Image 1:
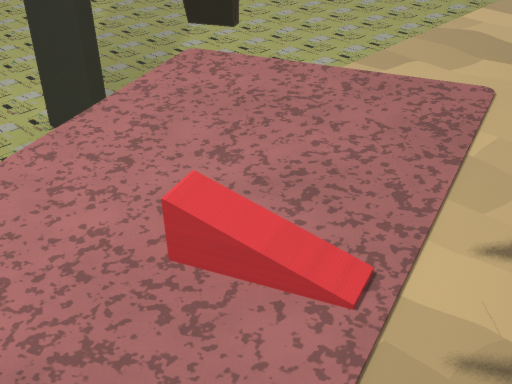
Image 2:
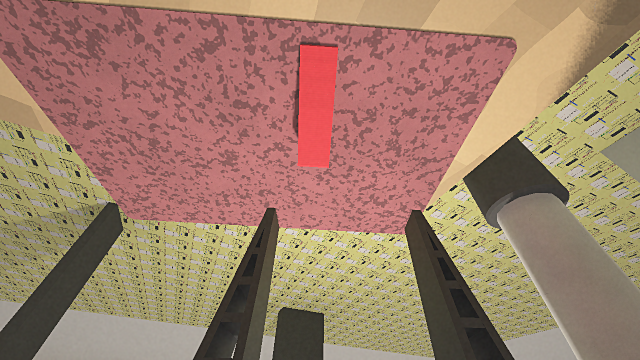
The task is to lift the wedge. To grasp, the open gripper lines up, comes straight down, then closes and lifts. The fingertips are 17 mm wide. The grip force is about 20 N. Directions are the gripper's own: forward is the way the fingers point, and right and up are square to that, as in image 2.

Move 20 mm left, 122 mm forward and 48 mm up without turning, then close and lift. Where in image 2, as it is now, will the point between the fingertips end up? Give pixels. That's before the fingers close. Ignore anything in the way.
(312, 45)

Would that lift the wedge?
No.

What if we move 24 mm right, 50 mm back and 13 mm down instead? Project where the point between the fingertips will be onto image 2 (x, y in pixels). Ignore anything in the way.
(404, 336)

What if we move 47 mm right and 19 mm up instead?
(446, 195)
